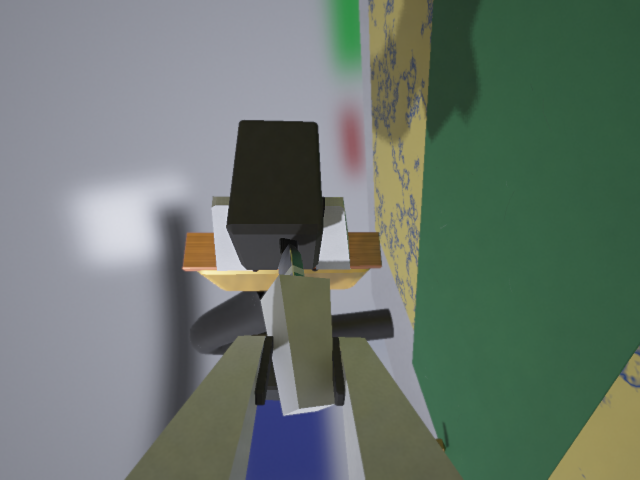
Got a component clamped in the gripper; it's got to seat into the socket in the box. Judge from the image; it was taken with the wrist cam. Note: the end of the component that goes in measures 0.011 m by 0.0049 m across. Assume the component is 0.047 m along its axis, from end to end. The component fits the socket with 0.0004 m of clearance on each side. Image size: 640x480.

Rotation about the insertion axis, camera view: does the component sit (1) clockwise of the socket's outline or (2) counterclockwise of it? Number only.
1
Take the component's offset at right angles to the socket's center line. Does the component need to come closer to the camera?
No.
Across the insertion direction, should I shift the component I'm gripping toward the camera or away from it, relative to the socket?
I should shift it away from the camera.
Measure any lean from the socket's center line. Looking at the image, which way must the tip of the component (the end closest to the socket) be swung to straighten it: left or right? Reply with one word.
right
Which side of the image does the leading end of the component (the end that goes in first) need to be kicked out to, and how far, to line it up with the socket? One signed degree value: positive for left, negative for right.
-6°
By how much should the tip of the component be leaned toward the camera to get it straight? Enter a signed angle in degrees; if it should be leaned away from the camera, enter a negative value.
7°
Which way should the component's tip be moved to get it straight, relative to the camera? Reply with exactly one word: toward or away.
toward
